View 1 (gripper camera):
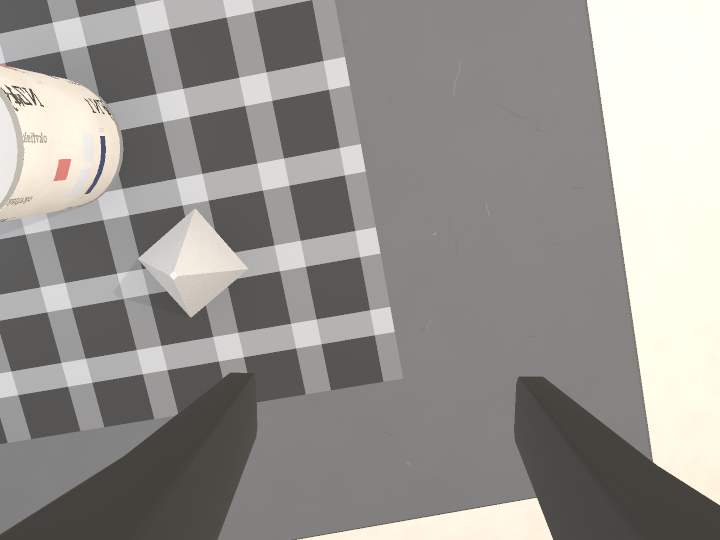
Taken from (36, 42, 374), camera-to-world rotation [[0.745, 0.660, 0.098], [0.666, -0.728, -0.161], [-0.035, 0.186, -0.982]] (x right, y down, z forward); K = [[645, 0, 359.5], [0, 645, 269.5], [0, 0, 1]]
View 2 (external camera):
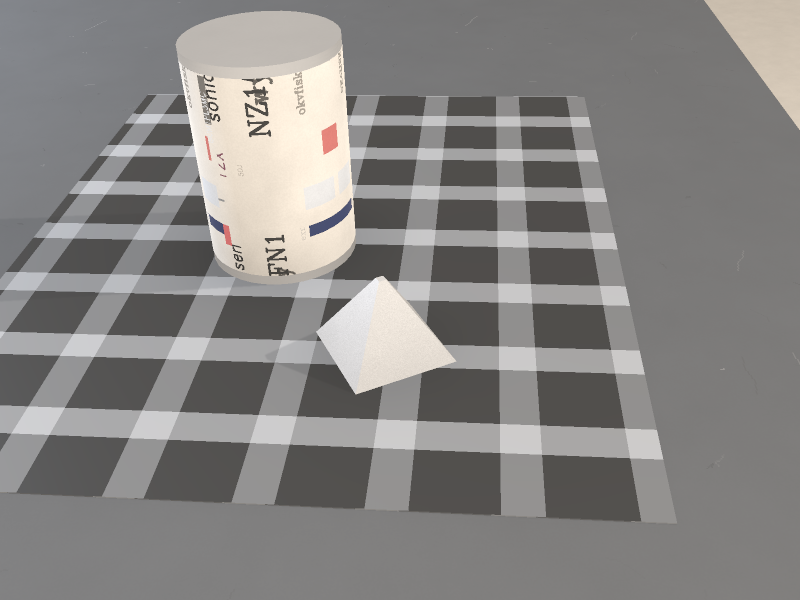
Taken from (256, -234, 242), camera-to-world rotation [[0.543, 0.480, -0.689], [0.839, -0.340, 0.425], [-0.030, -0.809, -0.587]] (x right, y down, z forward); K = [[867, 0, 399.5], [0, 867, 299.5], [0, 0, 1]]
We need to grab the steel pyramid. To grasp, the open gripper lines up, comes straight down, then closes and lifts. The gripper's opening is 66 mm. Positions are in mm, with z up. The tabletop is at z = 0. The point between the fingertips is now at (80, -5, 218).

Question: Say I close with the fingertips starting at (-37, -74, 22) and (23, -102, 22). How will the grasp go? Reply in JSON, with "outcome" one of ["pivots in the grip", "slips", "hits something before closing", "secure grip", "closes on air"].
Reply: {"outcome": "slips"}
